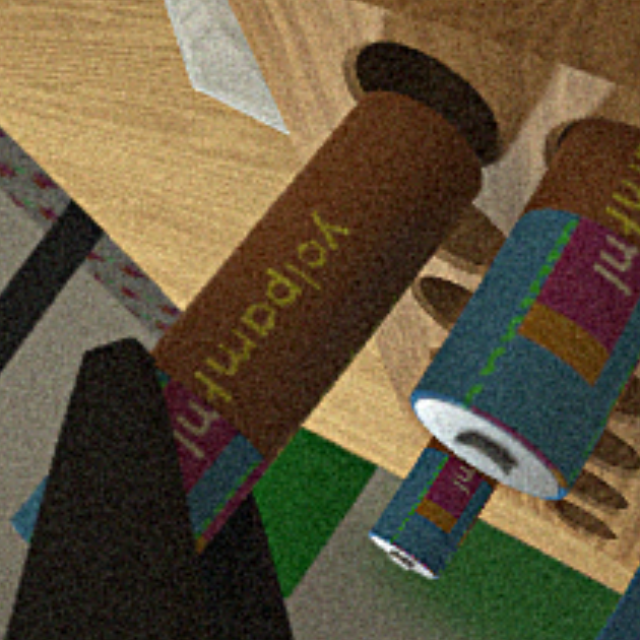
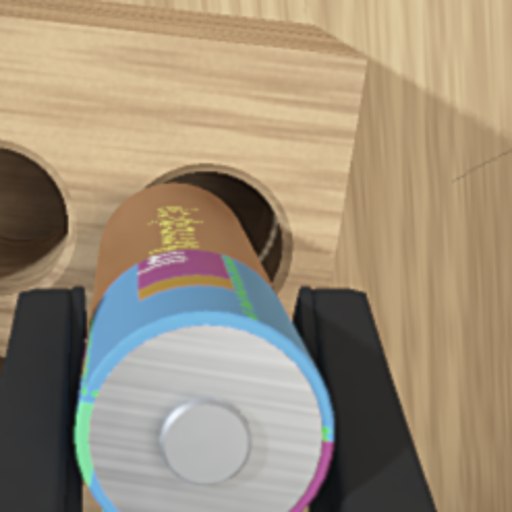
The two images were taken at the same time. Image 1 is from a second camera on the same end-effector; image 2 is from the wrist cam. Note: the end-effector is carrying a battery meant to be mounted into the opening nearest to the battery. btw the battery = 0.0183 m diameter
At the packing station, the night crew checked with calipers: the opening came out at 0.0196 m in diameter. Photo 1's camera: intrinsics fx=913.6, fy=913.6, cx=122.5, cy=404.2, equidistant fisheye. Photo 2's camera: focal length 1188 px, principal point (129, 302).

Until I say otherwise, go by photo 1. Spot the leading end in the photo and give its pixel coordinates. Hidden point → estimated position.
(420, 144)
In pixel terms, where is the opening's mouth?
(420, 107)
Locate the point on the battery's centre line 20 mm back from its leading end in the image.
(326, 264)
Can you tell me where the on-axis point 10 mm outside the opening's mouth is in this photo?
(379, 168)
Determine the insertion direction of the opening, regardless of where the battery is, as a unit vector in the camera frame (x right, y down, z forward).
[0.58, -0.81, 0.08]
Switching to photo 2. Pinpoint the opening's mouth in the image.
(205, 249)
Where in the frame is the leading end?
(172, 255)
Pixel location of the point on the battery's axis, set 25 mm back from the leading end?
(181, 303)
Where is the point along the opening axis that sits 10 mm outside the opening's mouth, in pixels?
(207, 270)
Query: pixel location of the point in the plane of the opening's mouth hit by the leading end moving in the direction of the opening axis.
(172, 250)
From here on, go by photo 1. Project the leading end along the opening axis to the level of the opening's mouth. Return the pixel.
(430, 130)
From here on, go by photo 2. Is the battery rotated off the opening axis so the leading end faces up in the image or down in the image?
Down
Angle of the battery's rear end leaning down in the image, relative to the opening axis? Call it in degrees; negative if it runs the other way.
-3
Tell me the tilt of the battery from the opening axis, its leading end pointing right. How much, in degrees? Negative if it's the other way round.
-2
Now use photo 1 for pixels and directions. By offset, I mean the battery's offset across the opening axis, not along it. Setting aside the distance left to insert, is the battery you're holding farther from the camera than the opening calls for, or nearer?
Farther
